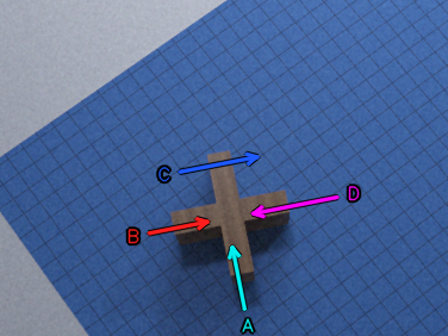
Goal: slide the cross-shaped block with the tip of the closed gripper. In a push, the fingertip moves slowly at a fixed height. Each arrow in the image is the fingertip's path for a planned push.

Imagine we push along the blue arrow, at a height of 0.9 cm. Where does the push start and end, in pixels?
From (180, 171) to (256, 157)

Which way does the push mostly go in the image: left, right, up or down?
right

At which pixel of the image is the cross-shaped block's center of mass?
(231, 218)

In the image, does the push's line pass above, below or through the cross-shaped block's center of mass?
Above it

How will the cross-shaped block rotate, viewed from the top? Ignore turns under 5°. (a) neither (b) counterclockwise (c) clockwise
c
